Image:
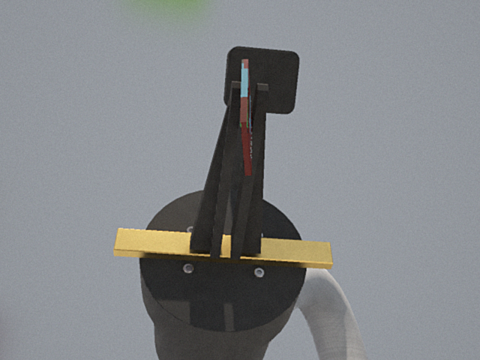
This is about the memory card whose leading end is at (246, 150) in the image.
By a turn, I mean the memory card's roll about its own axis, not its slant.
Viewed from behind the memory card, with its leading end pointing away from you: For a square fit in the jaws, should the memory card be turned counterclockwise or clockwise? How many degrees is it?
counterclockwise, 10.3°
